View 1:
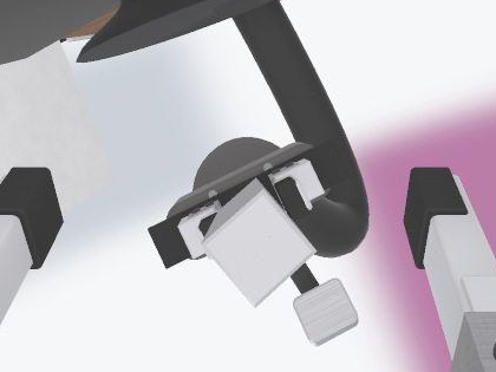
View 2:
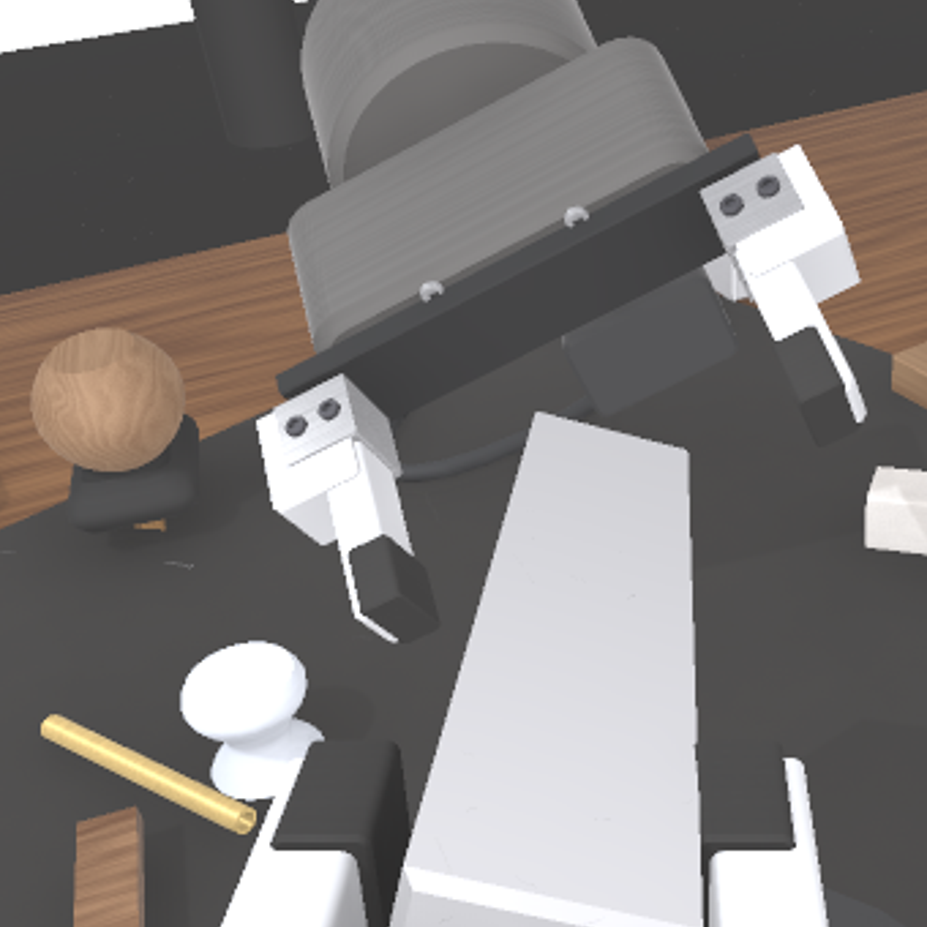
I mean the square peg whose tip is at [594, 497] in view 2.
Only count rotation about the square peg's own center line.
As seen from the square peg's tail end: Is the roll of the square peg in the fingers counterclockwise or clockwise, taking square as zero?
clockwise
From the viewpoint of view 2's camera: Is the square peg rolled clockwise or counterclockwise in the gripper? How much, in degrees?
clockwise, 15 deg
